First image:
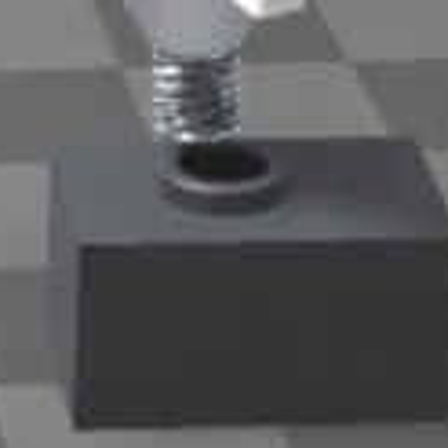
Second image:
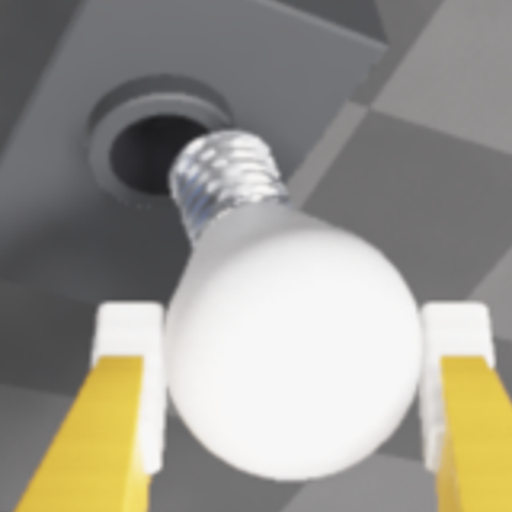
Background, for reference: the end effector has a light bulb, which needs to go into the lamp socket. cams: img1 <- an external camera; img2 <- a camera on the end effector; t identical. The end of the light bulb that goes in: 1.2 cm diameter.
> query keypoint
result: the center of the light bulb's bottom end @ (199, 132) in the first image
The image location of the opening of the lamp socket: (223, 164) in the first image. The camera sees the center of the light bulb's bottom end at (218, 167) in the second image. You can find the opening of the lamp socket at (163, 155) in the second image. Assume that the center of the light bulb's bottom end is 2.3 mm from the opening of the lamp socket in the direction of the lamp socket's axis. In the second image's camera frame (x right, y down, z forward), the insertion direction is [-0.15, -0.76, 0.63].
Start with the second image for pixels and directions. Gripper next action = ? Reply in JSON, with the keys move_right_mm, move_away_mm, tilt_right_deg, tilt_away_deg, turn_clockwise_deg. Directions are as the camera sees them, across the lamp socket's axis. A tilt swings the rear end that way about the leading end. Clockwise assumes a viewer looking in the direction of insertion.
{"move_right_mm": -6.0, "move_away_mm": -0.9, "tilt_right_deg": -9, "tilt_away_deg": -1, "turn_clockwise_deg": 0}
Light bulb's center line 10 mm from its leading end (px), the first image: (196, 58)
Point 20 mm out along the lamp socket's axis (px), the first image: (231, 20)
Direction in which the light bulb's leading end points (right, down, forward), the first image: [0.05, 0.88, 0.47]
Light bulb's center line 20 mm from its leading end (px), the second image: (271, 296)
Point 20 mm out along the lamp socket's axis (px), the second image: (180, 285)
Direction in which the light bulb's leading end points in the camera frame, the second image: [-0.31, -0.74, 0.60]
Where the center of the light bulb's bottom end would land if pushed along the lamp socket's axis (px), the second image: (216, 153)
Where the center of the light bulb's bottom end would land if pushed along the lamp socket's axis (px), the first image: (198, 149)

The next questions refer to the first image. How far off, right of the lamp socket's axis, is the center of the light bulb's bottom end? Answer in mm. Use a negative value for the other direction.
-3

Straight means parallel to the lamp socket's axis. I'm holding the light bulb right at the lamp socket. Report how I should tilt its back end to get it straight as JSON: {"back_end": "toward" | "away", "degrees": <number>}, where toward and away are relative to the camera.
{"back_end": "toward", "degrees": 8}

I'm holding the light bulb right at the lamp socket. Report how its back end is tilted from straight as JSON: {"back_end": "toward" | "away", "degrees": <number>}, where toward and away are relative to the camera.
{"back_end": "away", "degrees": 8}
